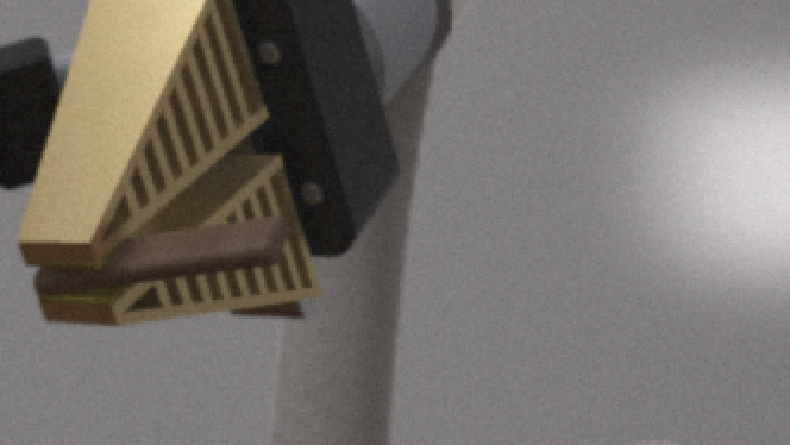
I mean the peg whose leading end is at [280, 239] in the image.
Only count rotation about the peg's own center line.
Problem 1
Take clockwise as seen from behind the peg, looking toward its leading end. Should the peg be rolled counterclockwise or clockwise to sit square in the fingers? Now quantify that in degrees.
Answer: counterclockwise, 9°
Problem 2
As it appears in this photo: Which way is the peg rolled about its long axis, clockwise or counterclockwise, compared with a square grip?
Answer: counterclockwise
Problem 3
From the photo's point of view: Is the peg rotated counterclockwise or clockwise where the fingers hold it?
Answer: counterclockwise
